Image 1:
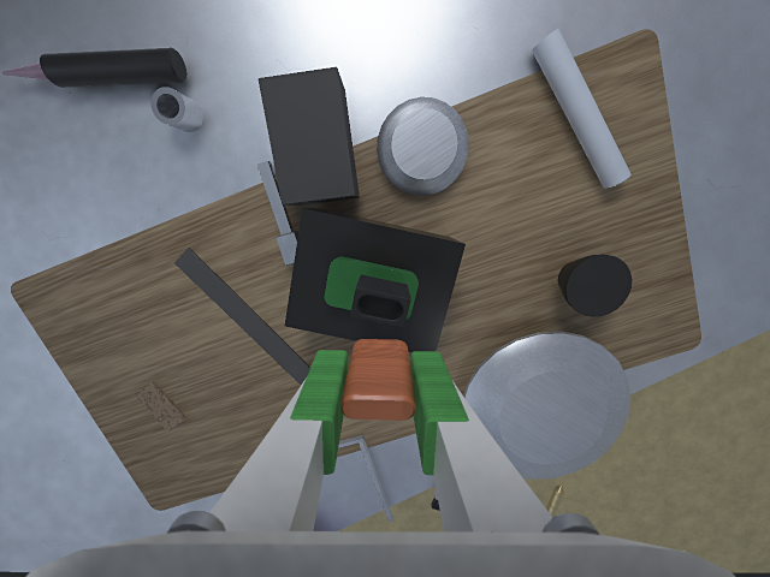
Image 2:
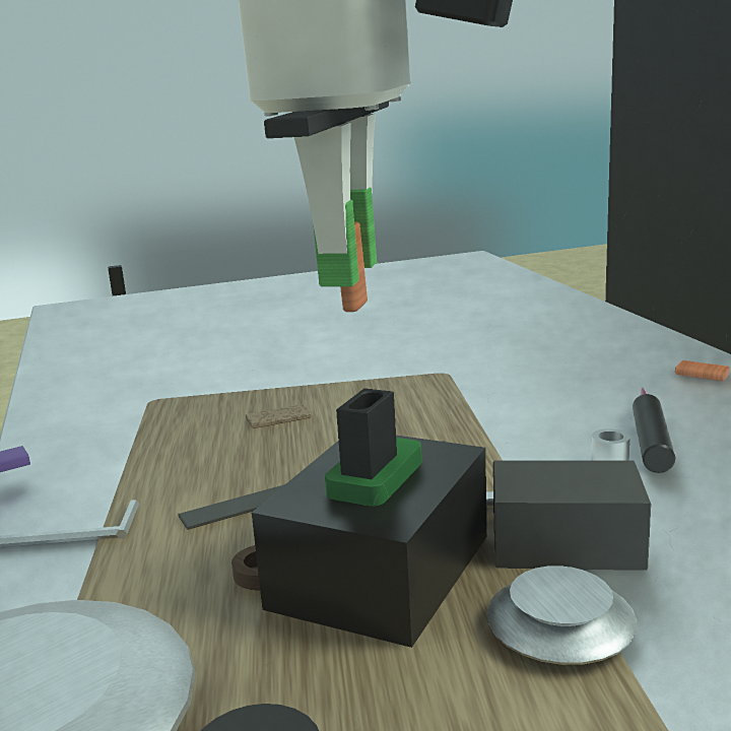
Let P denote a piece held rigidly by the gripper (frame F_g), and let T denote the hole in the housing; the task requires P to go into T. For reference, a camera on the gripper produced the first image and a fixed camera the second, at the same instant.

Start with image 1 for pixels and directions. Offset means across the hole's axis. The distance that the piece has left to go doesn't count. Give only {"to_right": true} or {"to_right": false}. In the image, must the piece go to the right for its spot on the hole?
{"to_right": false}
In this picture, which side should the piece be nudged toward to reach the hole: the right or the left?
It should be nudged toward the left.
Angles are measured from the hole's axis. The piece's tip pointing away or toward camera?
toward
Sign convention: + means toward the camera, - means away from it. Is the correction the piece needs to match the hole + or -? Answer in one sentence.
The correction is +.
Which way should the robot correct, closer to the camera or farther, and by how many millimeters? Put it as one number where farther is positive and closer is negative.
-1 mm
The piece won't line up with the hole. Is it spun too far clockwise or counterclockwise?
It's spun 10.8° too far counterclockwise.
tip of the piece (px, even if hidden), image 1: (380, 347)
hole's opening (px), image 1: (380, 308)
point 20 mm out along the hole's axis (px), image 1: (379, 323)
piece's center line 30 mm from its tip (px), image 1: (378, 403)
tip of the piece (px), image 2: (355, 306)
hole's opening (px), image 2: (365, 399)
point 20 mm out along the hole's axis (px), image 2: (362, 354)
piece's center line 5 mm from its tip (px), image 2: (354, 294)
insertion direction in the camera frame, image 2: [0.06, 0.95, 0.32]
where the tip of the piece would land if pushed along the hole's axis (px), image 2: (361, 400)
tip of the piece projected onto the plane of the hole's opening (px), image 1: (382, 310)
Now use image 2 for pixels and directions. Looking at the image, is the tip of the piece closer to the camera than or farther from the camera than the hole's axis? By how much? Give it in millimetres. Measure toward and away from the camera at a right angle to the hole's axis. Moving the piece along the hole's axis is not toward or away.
closer, 1 mm
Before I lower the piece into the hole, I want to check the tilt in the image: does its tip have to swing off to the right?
No
